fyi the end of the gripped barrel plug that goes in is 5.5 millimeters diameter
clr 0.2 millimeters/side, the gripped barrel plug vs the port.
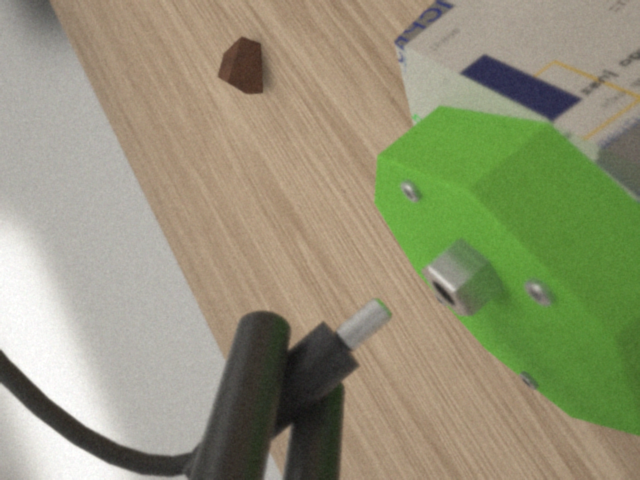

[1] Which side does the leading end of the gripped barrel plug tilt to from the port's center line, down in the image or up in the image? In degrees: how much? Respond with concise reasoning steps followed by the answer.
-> Leading end at (385, 305)
20 mm back along its center line: (305, 373)
If it were straight, that would be at (304, 374)
The difference has a component of 0.0 px up in the image
At about 5.4 px/mm, that's 0.0 / 5.4 = 0.0 mm
Its back end leans asin(0.0 / 20) = 0° that way
So: 0 degrees

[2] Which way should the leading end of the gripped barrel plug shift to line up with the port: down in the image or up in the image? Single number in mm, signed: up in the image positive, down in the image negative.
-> -5.1

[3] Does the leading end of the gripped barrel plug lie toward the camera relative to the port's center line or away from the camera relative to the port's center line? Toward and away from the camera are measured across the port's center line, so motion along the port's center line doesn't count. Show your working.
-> Leading end at (385, 305), port at (443, 293)
Gap along the axis ≈ 8.9 mm
Pushed straight in, it lands at (420, 276)
Its miss has a component of 6.4 px away from the camera
Scale that way ≈ 1.12 px/mm
Offset = 6.4 / 1.12 = 5.7 mm
So: away
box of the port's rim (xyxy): [432, 280, 455, 305]
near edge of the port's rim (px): (447, 291)
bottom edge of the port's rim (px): (455, 305)
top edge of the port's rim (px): (432, 280)
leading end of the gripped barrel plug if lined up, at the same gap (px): (406, 325)
